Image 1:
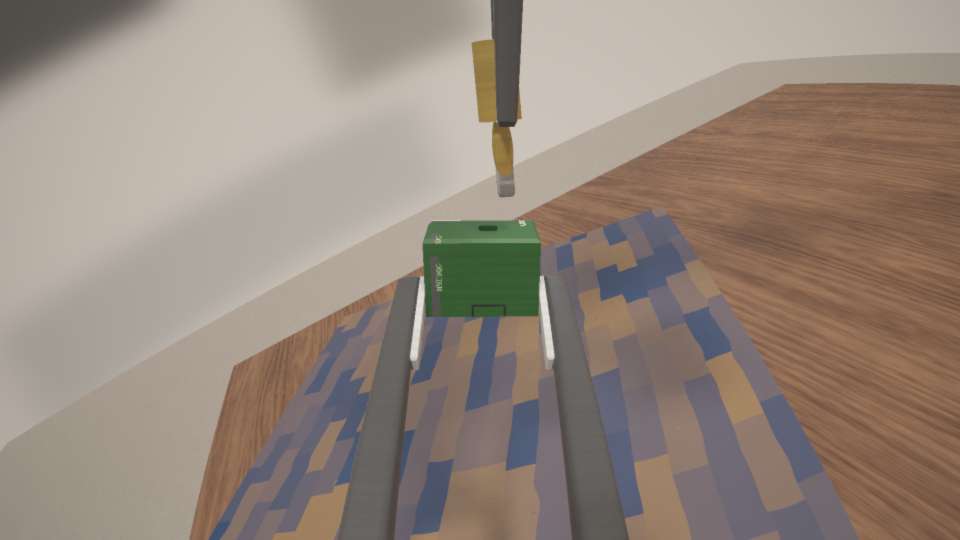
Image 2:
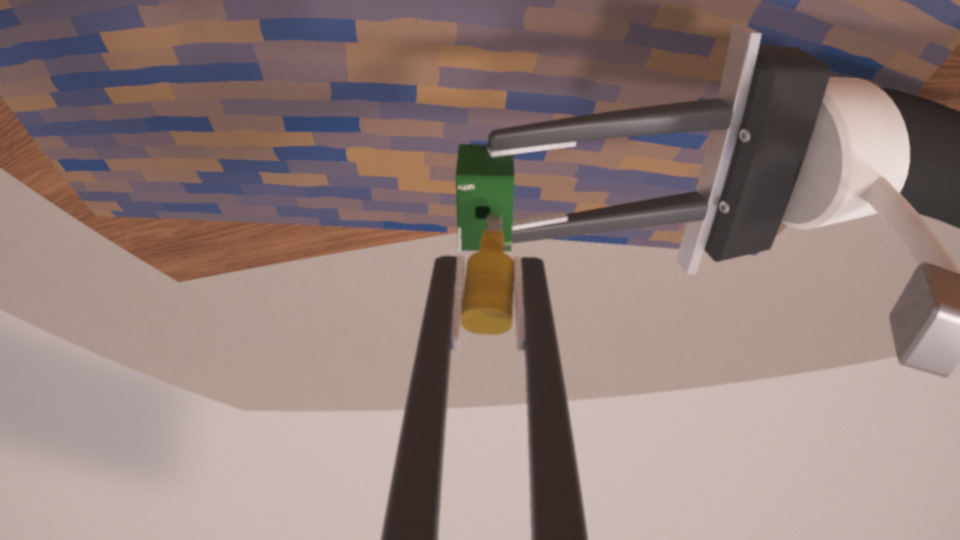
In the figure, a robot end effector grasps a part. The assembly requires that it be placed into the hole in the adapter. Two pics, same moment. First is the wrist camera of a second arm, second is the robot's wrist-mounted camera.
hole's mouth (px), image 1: [488, 228]
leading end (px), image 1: [506, 195]
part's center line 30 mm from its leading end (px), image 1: [496, 78]
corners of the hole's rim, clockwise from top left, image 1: [478, 225], [497, 225], [497, 231], [478, 231]
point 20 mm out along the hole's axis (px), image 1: [487, 154]
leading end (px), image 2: [494, 218]
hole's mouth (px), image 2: [482, 212]
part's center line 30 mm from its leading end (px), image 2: [488, 294]
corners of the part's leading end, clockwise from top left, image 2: [488, 214], [500, 214], [500, 223], [488, 223]
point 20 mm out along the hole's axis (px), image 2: [481, 252]
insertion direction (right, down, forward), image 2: [0.02, -0.66, 0.75]
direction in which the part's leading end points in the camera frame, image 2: [0.07, -0.72, 0.69]
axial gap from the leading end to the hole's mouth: 9.8 mm
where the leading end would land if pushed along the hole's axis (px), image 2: [494, 200]
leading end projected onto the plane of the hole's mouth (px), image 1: [506, 232]
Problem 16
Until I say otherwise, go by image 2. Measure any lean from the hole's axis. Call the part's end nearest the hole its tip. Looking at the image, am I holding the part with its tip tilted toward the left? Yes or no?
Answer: No
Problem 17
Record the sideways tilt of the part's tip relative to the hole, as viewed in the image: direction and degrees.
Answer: Right, 3°
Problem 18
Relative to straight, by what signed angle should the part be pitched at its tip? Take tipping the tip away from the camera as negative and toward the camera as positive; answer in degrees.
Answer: -5°
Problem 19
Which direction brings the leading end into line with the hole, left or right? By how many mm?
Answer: left, 3.7 mm
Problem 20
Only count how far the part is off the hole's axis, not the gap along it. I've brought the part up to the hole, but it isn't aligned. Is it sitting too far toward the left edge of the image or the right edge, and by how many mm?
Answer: The right edge, 3.7 mm
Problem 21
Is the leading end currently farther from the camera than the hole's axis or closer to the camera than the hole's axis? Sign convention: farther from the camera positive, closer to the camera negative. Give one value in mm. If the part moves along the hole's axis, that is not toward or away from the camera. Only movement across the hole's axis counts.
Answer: -4.7
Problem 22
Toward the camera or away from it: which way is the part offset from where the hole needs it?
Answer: Toward
